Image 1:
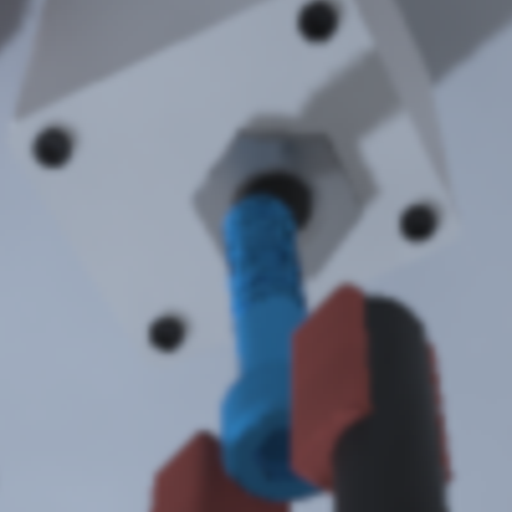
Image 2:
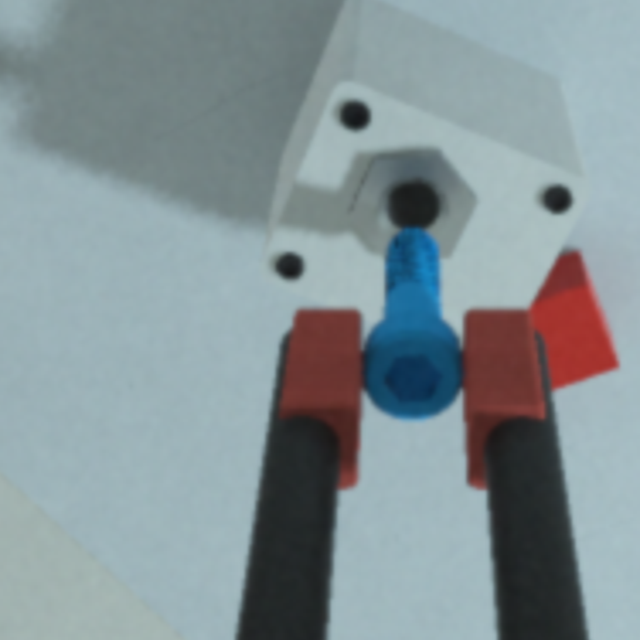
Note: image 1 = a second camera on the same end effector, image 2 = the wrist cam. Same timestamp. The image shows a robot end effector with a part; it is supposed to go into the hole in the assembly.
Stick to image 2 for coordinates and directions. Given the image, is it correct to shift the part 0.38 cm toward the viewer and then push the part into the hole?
No. Swing the part's tail end 5 degrees away from the viewer, pivoting on its tip. Then make that move, and slide it straight in.
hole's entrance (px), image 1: [278, 210]
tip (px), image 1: [257, 226]
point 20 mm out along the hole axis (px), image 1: [279, 277]
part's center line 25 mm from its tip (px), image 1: [272, 327]
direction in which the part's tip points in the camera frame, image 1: [-0.09, -0.63, 0.77]
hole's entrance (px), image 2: [412, 210]
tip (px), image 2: [412, 252]
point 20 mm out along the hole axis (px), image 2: [412, 259]
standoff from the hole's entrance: 0.98 cm
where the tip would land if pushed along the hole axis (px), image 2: [412, 228]
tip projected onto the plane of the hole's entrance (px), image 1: [257, 194]
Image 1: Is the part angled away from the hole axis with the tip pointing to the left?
yes
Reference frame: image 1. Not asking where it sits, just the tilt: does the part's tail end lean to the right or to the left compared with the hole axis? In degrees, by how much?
4 degrees right
